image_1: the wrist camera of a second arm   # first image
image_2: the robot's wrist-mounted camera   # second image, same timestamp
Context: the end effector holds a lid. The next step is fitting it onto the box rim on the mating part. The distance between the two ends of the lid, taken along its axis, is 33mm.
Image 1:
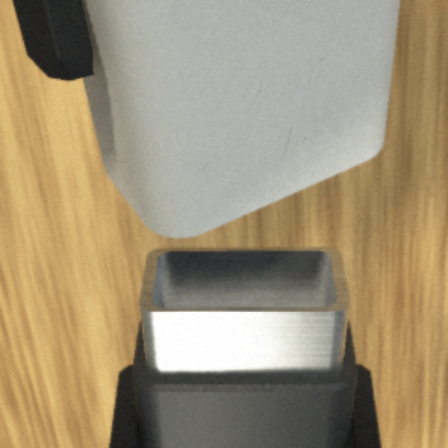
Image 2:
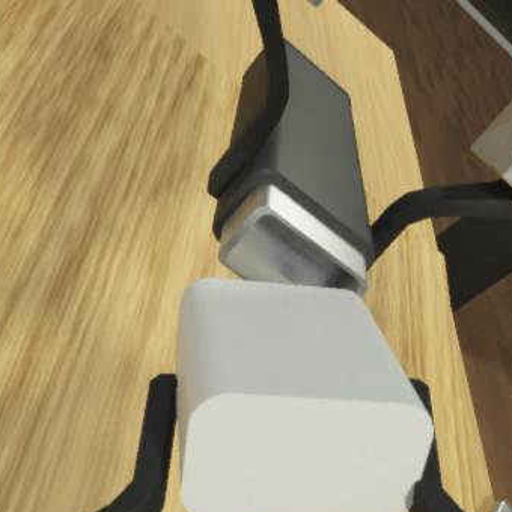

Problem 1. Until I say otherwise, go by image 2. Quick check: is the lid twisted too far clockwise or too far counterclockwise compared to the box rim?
counterclockwise
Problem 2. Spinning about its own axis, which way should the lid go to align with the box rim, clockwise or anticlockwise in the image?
It should go clockwise.
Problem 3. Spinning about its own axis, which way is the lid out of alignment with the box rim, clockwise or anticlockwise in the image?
It's out anticlockwise.
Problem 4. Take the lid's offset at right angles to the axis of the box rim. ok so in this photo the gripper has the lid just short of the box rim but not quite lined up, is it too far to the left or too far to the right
too far to the left
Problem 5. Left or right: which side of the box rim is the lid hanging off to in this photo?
left
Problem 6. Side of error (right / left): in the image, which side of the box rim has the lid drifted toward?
Left
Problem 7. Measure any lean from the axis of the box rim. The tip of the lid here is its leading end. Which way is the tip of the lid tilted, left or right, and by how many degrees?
Left, 9 degrees
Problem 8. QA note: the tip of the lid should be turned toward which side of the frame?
Right
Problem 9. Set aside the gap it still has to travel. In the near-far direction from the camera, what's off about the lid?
It's too far from the camera.
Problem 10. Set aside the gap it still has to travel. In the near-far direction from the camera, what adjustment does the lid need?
Move it nearer the camera.
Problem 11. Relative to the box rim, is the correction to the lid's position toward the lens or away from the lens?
Toward the lens
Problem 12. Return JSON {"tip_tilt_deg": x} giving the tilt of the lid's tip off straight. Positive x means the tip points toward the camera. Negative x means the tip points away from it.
{"tip_tilt_deg": -7}
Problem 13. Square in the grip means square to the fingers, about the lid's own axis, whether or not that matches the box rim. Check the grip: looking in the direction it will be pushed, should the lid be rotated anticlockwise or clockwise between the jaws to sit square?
It should be rotated anticlockwise between the jaws.
